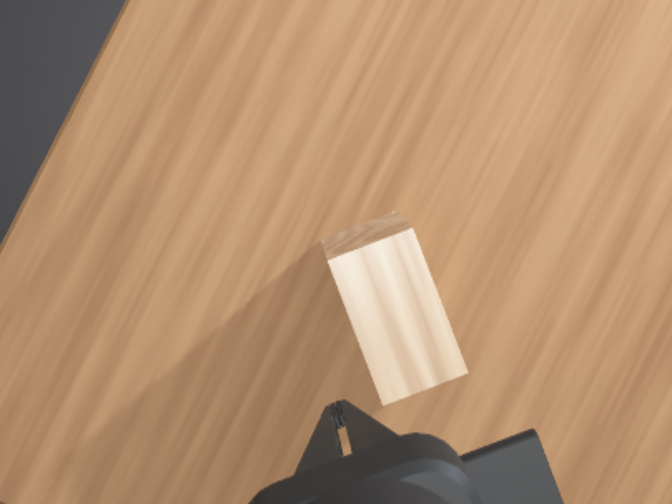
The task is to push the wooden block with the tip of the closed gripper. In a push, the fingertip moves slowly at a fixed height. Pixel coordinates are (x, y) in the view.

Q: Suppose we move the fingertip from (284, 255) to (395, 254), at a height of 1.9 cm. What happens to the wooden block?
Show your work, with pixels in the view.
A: In the view, it goes mostly right.
The center of mass is at (390, 302). Projected to the push's height, it's at (388, 298).
The push's line passes above the center of mass.
Pushing right, above the center of mass, turns it clockwise.
Answer: It slides, and turns clockwise by about 50° (seen from above).
